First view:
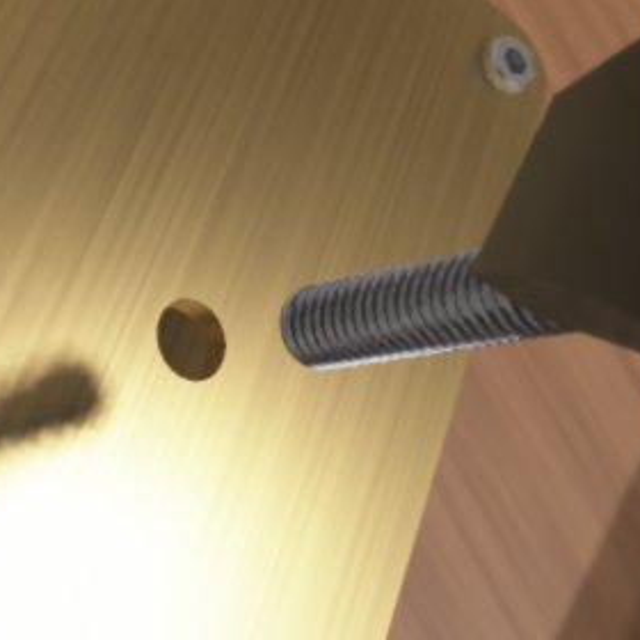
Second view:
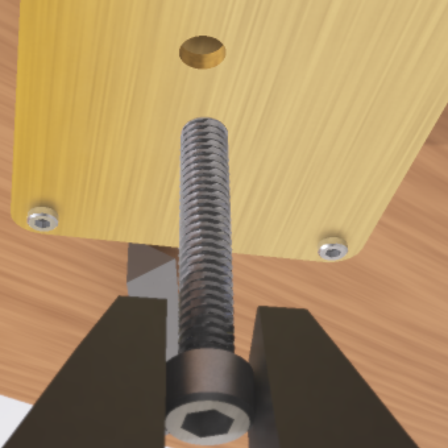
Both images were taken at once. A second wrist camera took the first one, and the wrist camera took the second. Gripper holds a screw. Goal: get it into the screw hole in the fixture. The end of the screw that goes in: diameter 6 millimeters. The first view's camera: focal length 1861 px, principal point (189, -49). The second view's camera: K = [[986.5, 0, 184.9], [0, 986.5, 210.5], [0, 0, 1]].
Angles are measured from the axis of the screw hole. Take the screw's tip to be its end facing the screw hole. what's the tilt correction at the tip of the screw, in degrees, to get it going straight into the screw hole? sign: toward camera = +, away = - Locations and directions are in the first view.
+5°

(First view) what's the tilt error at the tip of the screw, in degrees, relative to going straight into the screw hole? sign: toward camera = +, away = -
-5°

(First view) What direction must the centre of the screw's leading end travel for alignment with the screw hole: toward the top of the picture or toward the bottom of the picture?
Up

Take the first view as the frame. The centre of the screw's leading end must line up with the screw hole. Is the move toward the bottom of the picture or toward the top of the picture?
Up

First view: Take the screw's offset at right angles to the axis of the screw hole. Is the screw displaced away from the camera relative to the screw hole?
No

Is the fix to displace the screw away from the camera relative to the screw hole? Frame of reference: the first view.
Yes
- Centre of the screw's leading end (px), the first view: (312, 327)
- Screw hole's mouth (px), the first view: (191, 339)
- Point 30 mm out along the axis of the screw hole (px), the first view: (441, 238)
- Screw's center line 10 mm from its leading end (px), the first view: (398, 312)
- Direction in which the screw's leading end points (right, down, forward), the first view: [-0.51, 0.26, 0.82]
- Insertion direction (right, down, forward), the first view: [-0.55, 0.38, 0.75]
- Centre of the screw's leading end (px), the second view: (204, 132)
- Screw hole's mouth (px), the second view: (202, 52)
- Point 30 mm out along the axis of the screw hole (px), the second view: (203, 235)
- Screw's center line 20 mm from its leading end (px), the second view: (205, 255)
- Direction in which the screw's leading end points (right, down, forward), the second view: [0.01, -0.73, 0.68]
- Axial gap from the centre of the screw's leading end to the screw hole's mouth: 16.9 mm
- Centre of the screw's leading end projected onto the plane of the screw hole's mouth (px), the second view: (203, 36)
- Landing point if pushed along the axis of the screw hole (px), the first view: (181, 377)
